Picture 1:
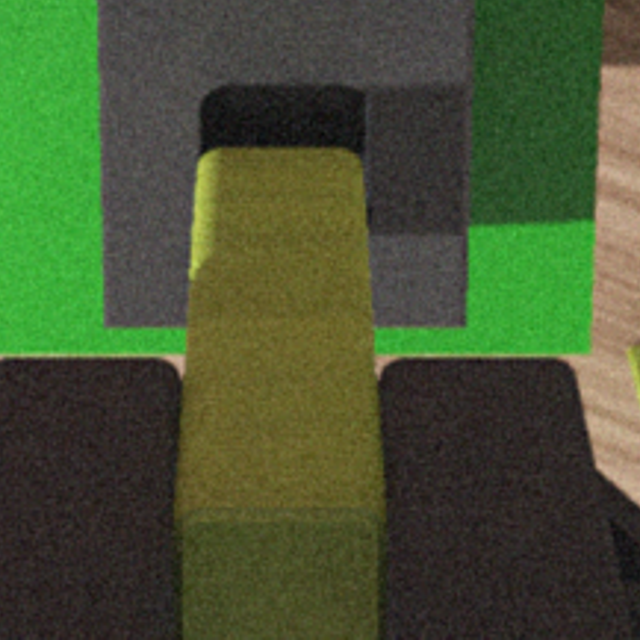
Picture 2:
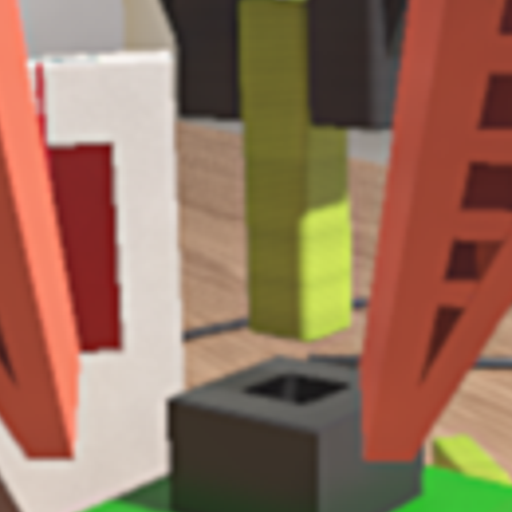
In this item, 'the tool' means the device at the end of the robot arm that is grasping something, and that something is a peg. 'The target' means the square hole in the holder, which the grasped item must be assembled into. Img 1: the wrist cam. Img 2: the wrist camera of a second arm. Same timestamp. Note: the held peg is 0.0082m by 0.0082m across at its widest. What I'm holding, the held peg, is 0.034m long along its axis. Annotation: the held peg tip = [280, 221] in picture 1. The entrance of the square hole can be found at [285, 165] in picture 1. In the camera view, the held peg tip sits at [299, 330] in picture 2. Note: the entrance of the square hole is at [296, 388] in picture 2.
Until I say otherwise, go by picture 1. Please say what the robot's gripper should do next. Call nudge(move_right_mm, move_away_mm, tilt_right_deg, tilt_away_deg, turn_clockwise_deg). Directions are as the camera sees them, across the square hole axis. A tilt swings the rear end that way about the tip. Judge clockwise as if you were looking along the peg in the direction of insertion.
nudge(0.3, -0.3, 0, 0, 0)
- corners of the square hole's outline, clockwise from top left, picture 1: [198, 84], [373, 84], [371, 244], [199, 244]
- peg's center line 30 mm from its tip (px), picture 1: [280, 545]
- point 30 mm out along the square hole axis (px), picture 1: [286, 458]
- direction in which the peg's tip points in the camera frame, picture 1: [0.00, -0.30, 0.95]
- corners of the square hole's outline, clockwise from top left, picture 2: [235, 392], [287, 371], [357, 384], [306, 406]
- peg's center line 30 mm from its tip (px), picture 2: [293, 38]
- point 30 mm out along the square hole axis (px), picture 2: [290, 101]
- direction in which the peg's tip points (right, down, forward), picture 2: [0.03, 0.94, 0.35]
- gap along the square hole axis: 6.2 mm
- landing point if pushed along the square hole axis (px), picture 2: [300, 388]
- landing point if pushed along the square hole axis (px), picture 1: [280, 169]
